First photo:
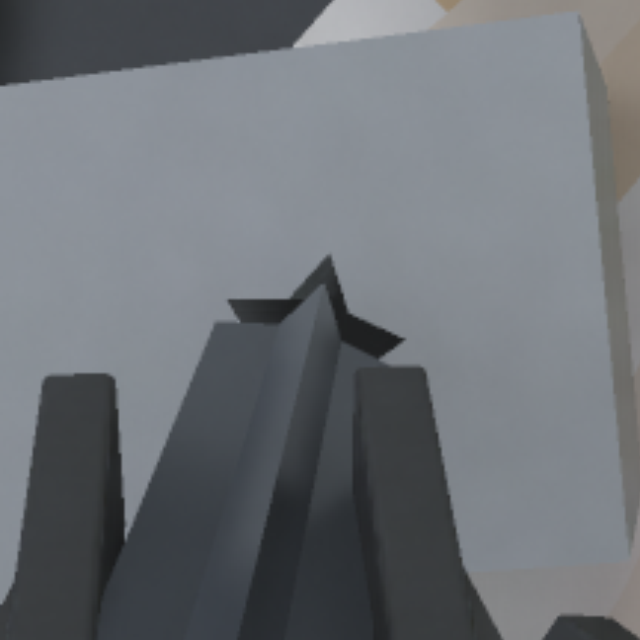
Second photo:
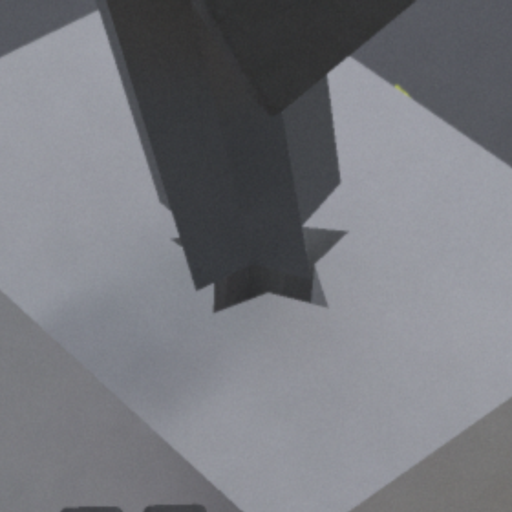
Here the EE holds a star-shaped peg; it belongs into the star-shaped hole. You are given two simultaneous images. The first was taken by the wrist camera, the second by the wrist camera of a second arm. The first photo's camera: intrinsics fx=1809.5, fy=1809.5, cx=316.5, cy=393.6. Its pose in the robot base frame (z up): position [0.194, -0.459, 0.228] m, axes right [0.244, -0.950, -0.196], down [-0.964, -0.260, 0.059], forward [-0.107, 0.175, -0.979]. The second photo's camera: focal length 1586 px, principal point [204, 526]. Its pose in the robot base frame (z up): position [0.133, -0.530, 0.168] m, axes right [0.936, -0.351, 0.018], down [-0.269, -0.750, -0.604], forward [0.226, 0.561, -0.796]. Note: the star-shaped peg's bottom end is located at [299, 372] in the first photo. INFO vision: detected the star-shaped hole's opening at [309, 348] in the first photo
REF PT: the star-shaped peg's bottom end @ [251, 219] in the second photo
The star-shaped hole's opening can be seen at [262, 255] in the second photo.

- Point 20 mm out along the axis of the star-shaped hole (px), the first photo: [260, 357]
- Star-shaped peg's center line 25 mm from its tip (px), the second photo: [210, 42]
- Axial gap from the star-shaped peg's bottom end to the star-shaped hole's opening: 6 mm
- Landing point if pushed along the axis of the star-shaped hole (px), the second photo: [248, 265]
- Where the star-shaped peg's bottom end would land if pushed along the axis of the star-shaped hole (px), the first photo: [312, 369]
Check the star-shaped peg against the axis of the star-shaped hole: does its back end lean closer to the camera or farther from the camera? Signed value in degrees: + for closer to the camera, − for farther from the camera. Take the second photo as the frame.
15.8
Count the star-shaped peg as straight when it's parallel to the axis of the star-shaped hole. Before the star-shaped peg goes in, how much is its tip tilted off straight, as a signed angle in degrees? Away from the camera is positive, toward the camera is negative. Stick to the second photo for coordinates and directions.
+15.8°
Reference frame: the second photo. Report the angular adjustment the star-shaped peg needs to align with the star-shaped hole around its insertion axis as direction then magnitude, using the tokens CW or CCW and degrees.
CCW 4.4
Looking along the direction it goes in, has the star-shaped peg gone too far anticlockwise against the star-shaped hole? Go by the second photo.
No
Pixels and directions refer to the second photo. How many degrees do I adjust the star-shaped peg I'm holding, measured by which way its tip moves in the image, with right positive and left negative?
-8.8°
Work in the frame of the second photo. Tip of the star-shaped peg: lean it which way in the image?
Left
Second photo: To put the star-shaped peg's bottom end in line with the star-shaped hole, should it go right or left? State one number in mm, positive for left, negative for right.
-1
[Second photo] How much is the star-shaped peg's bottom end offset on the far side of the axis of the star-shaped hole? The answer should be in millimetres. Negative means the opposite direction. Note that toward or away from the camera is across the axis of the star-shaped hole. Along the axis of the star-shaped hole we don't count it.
-1
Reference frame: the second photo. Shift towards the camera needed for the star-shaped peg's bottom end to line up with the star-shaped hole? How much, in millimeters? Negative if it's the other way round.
-1
